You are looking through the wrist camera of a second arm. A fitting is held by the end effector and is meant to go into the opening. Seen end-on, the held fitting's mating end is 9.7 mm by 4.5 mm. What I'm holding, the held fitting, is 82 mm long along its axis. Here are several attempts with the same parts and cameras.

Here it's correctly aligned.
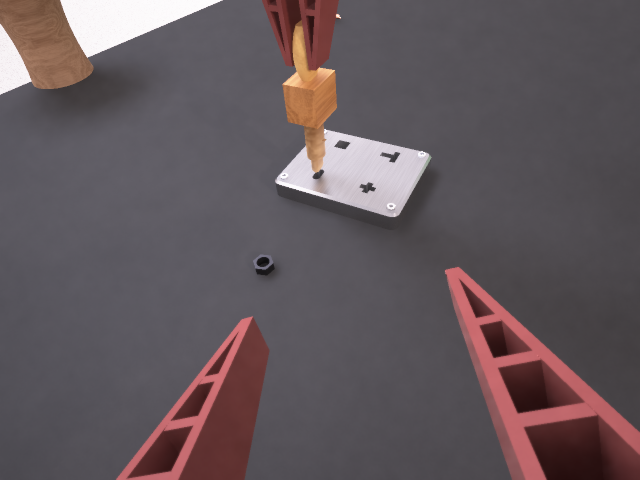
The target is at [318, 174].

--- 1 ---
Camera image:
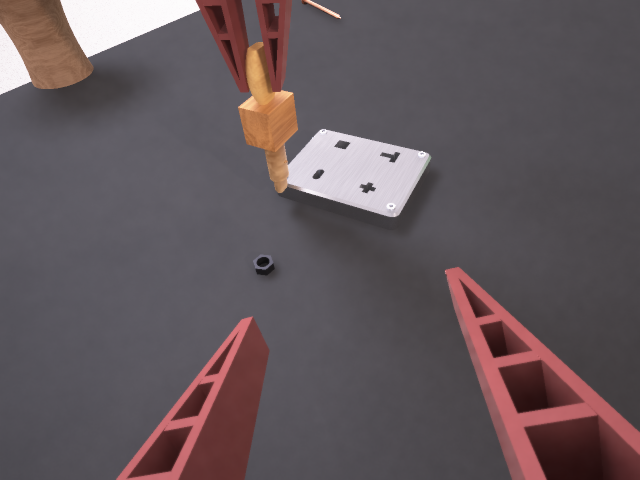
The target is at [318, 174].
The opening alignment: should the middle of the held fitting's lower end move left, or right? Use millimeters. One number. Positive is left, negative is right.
-23
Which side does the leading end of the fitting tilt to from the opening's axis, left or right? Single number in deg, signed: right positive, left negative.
0.0
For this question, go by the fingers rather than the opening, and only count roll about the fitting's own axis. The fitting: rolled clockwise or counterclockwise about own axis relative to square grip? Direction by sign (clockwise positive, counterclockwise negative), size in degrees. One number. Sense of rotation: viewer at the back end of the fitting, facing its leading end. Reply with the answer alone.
+23.1
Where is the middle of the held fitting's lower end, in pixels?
[282, 189]
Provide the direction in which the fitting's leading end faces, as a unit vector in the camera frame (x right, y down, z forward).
[0.07, 0.68, 0.73]
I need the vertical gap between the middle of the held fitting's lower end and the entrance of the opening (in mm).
0

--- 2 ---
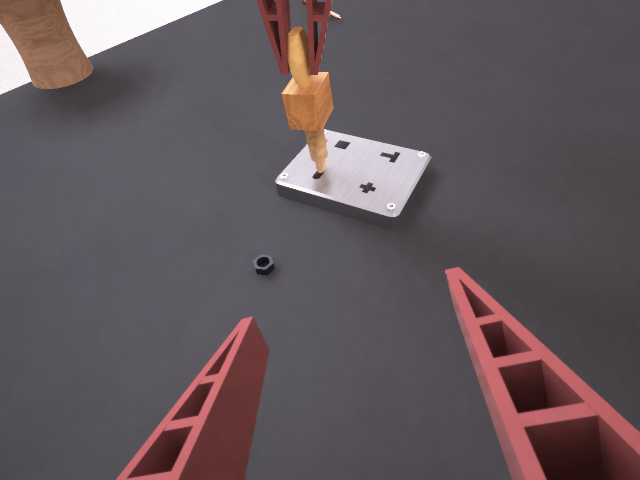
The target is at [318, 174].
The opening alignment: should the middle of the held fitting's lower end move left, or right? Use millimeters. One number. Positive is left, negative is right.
+2
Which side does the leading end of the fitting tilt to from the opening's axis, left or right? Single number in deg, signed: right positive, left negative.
+4.6
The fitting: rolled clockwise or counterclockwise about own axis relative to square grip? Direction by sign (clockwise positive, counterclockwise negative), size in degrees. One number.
+12.5
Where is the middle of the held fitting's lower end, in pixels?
[321, 168]
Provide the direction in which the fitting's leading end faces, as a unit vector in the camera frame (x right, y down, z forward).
[0.15, 0.65, 0.74]
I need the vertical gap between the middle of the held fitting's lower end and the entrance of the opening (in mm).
1

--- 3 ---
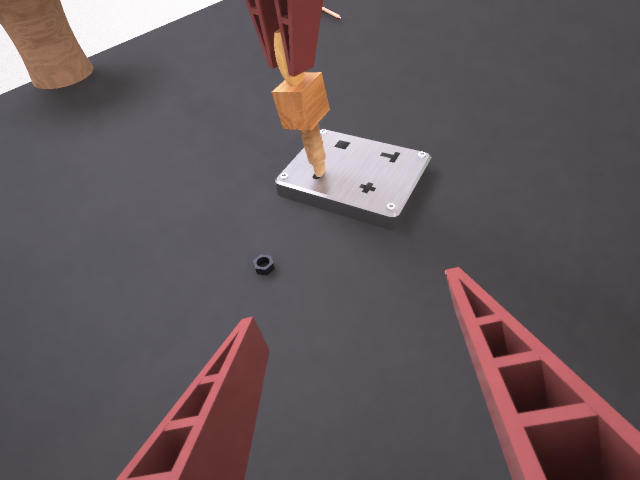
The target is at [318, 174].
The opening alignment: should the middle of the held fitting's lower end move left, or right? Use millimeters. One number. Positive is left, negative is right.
+2
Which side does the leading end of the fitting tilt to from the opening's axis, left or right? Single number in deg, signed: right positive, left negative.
+8.4
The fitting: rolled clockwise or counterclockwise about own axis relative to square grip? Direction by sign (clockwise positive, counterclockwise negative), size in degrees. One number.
-18.4
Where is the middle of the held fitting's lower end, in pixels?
[321, 173]
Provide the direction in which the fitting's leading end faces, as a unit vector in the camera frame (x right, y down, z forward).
[0.22, 0.73, 0.65]
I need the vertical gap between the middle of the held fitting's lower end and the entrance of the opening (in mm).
1

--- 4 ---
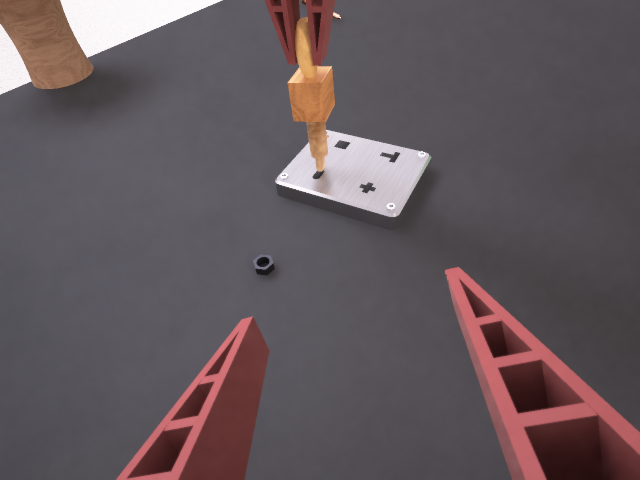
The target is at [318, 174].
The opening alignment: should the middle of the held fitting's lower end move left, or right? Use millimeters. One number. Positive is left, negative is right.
+2
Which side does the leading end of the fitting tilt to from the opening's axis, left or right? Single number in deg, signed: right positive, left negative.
+1.4
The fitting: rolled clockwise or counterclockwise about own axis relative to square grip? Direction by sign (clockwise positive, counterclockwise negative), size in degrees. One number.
+0.1
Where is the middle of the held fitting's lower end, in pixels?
[321, 168]
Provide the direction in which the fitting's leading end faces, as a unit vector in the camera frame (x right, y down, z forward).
[0.10, 0.75, 0.66]
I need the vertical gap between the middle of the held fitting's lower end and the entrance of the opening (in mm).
2

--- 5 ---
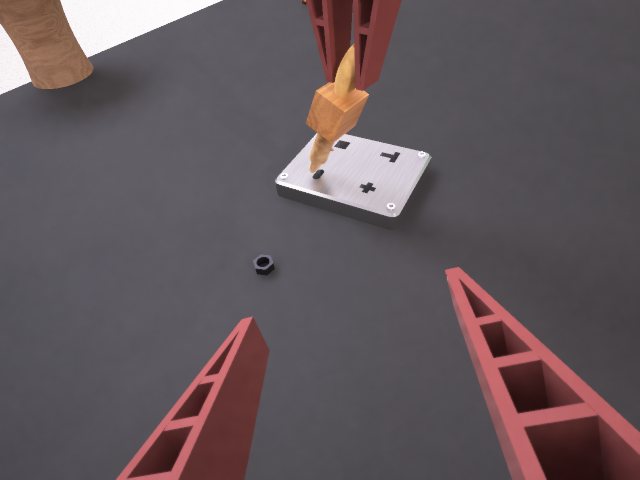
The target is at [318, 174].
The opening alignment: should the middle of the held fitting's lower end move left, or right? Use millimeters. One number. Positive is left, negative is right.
-2
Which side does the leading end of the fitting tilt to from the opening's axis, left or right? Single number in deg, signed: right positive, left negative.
-18.6
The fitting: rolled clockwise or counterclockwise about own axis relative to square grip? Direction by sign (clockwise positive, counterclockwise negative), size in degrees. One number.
-0.7
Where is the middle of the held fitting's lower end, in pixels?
[314, 169]
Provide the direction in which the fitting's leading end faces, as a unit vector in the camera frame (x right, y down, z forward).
[-0.26, 0.53, 0.81]
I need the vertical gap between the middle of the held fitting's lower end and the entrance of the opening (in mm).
4

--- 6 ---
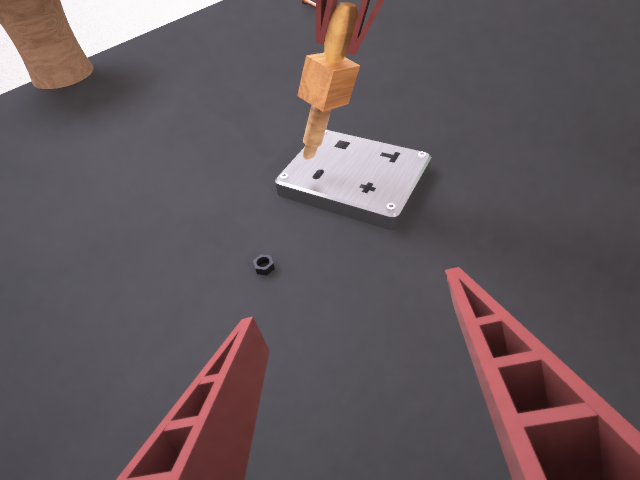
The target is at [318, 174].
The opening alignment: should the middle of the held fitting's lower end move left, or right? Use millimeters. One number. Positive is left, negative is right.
-5
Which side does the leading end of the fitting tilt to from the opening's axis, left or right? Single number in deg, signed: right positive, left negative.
-18.2
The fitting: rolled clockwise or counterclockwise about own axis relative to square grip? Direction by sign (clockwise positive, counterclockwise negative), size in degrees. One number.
+28.5
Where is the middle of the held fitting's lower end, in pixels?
[308, 156]
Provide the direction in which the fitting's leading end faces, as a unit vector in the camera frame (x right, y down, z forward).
[-0.24, 0.72, 0.65]
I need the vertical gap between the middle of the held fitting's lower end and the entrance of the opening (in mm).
12

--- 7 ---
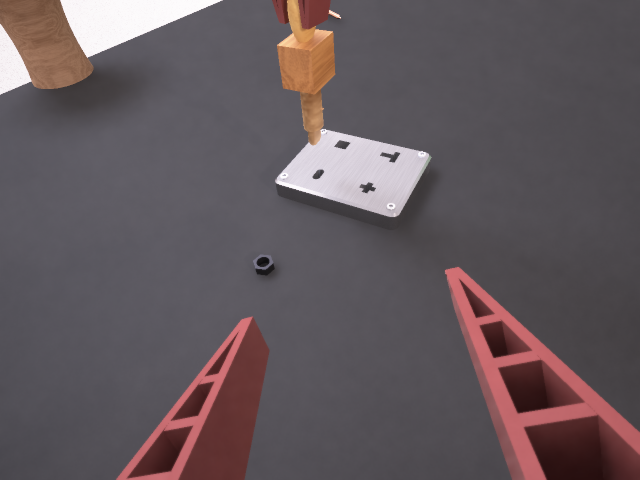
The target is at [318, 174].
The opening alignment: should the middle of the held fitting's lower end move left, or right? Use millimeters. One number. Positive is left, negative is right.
0
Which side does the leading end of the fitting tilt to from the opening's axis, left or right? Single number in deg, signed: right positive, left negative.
0.0
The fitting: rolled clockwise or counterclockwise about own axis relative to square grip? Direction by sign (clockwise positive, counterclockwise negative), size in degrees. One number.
-11.0
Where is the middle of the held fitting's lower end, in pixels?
[315, 141]
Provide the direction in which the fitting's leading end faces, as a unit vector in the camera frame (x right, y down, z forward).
[0.07, 0.68, 0.73]
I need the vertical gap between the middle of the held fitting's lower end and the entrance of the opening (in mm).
23
